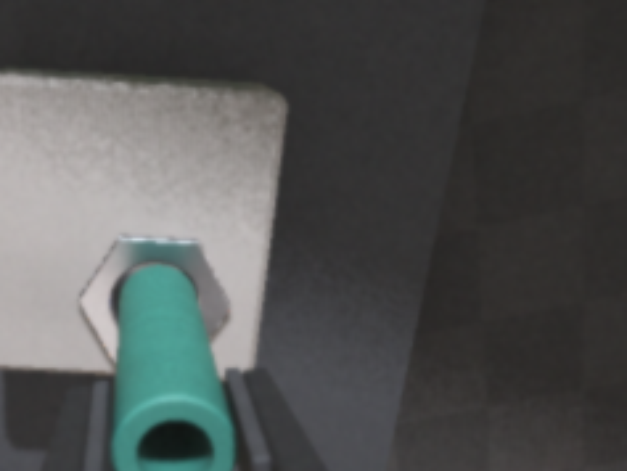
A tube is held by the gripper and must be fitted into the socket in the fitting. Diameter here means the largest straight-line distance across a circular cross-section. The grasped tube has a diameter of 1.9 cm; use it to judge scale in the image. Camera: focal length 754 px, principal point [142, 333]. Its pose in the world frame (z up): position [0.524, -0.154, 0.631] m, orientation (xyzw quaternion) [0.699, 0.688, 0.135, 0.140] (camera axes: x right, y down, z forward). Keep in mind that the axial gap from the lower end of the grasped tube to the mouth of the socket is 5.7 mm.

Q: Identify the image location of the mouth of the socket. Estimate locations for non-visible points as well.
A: [154, 305]
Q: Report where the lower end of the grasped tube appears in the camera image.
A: [158, 302]
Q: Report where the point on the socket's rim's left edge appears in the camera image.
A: [111, 306]
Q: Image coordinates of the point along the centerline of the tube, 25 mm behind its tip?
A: [162, 337]
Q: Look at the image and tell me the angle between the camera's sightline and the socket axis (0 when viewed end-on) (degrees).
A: 20.4
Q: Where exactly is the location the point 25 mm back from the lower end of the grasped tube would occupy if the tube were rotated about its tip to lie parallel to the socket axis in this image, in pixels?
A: [159, 342]
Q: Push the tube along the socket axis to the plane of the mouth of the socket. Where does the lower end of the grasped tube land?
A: [157, 294]
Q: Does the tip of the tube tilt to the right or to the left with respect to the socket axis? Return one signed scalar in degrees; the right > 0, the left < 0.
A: -1.1
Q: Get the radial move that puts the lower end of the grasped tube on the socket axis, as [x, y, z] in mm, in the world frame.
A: [2.7, -0.8, 0.0]
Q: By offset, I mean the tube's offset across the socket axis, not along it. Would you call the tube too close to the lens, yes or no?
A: Yes
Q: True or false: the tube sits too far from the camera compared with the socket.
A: False
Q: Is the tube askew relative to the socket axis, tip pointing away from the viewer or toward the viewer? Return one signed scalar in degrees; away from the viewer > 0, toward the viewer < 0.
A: 2.8
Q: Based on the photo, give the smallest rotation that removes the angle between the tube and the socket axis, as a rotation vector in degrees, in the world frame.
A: [1, 3, 0]
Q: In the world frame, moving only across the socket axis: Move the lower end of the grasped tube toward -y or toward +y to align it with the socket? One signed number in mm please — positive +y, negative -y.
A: -0.8
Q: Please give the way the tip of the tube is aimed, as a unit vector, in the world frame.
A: [0.05, -0.02, -1.00]
